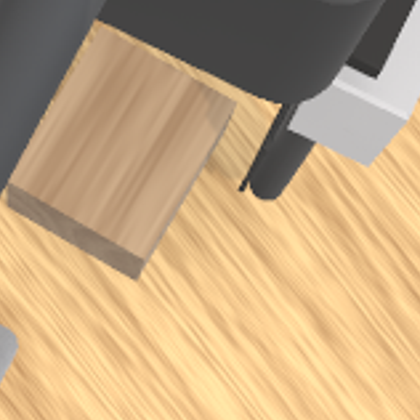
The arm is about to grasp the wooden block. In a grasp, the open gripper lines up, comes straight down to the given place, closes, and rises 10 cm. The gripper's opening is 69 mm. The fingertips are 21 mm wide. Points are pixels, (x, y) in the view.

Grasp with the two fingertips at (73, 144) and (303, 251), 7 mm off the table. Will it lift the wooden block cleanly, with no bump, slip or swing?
No.
